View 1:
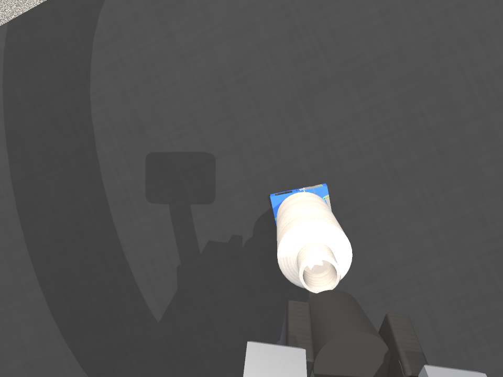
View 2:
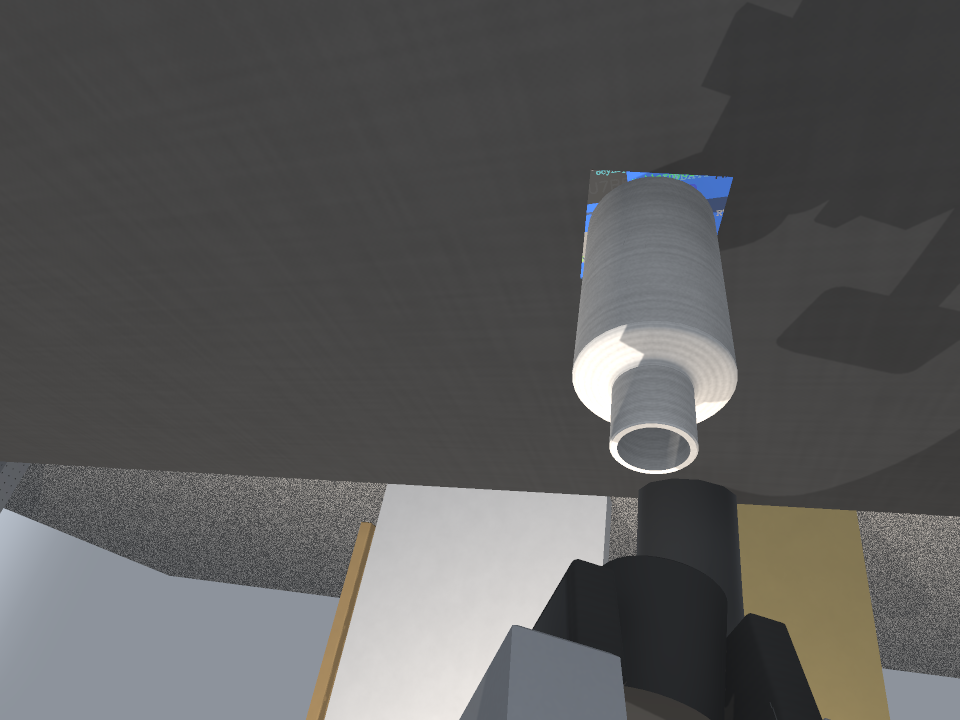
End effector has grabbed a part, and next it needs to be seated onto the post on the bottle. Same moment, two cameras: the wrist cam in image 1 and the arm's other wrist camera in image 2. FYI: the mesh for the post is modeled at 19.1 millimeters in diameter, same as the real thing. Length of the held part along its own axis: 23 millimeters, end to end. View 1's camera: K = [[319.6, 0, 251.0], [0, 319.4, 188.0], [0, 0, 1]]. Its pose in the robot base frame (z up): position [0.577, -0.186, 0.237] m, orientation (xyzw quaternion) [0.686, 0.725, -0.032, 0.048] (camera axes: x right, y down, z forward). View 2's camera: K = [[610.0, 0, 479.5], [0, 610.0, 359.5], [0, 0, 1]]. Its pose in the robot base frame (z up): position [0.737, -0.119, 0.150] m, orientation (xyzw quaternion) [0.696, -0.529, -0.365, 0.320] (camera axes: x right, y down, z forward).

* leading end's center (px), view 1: [329, 318]
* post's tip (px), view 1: [320, 275]
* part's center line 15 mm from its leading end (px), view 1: [343, 347]
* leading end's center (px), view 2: [659, 590]
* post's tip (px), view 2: [653, 449]
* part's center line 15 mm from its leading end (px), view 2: [650, 672]
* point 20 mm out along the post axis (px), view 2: [654, 530]
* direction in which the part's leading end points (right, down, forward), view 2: [0.31, -0.65, 0.69]
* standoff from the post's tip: 32.1 mm
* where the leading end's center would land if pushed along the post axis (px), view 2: [656, 450]
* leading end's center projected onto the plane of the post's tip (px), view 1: [318, 275]
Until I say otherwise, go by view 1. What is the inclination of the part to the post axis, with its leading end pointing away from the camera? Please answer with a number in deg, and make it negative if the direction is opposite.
-3
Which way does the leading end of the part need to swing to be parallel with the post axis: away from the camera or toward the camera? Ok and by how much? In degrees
3° away
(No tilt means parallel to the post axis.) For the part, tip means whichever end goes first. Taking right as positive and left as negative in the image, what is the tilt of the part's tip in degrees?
-7°
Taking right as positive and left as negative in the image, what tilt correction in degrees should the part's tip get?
7°
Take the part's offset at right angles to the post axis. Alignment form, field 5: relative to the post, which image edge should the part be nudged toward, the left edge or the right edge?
Right edge
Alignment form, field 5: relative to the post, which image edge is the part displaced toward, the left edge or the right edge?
Left edge
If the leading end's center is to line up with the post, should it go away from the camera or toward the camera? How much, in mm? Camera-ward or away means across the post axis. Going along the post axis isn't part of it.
0.2 mm away
